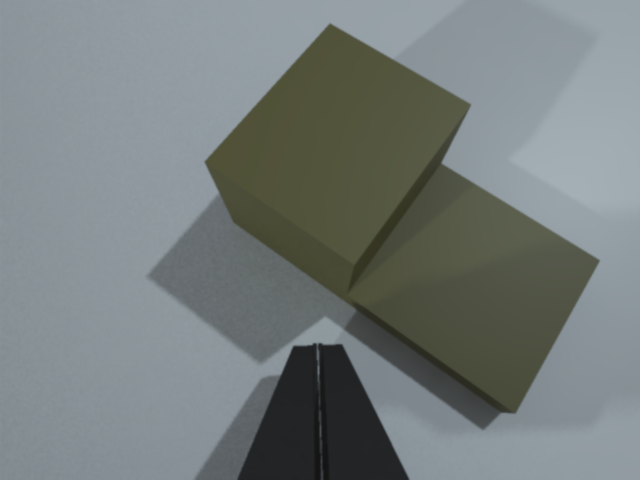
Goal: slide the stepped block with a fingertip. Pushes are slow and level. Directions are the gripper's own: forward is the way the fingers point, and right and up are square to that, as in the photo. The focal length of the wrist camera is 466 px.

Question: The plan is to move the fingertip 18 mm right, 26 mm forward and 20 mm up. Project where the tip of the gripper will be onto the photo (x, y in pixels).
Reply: (380, 235)

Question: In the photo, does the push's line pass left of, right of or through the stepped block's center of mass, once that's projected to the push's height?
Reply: Right of it

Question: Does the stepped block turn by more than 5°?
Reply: Yes

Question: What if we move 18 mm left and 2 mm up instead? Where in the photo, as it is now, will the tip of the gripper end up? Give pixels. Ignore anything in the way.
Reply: (247, 356)
